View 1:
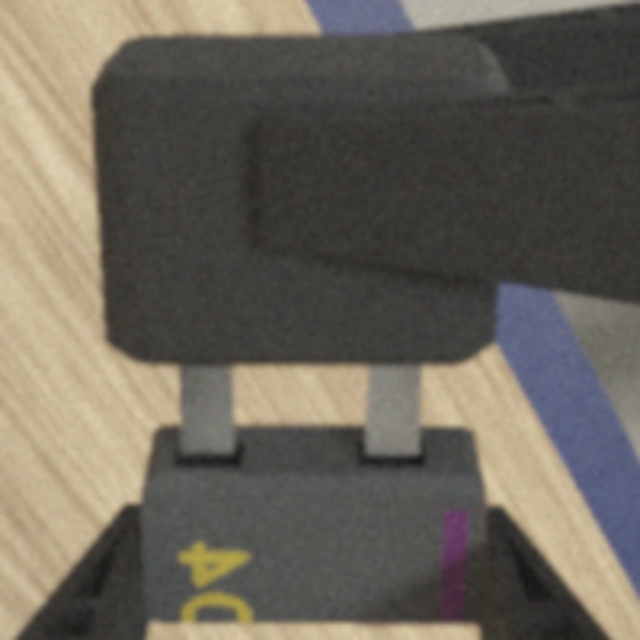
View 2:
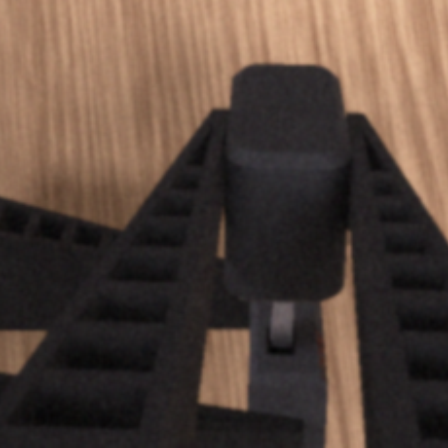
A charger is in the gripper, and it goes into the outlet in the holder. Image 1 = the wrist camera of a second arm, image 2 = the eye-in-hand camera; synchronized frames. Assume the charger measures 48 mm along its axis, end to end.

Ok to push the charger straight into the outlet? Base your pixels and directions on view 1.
Yes. It's lined up and straight, so push it straight in.
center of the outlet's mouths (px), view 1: (300, 454)
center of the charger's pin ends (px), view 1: (300, 448)
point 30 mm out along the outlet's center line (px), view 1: (299, 220)
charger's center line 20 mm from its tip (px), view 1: (299, 296)
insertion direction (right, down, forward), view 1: [0.01, 0.92, 0.39]
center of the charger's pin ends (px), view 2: (280, 302)
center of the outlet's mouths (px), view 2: (280, 305)
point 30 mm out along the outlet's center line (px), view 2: (283, 185)
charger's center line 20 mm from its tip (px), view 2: (283, 224)
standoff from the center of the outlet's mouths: 0.7 mm
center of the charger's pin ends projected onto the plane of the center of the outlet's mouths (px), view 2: (280, 305)
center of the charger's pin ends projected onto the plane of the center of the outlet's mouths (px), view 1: (300, 453)
